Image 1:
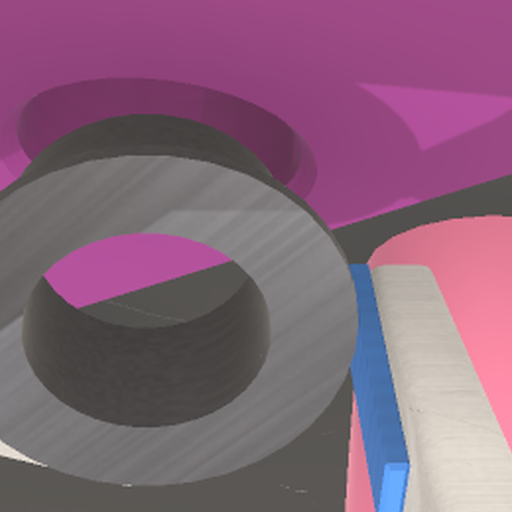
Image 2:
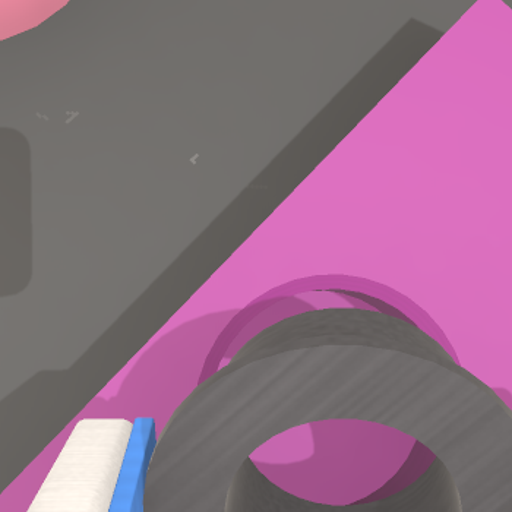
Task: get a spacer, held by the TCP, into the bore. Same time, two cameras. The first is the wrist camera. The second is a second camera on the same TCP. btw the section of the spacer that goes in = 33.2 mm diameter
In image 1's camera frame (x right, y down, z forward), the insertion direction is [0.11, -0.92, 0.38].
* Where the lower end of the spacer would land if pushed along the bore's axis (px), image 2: [334, 413]
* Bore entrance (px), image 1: [156, 163]
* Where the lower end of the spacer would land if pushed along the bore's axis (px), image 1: [155, 163]
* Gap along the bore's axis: 9.9 mm
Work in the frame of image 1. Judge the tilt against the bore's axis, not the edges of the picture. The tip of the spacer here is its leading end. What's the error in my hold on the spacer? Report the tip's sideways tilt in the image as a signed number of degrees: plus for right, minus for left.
-4°
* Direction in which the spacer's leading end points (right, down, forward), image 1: [0.00, -0.62, 0.79]
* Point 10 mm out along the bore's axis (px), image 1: [147, 239]
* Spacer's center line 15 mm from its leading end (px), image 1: [146, 319]
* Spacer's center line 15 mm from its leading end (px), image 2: [342, 501]
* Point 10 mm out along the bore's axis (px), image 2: [341, 421]
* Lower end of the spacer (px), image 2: [342, 421]
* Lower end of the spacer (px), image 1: [146, 238]
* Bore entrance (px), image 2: [333, 413]
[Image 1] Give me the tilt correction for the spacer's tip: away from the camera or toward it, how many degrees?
Toward the camera, 30°
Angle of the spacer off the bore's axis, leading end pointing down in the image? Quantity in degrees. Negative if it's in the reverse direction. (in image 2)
-30
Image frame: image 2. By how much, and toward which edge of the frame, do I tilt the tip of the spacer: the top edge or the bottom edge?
30° toward the bottom edge
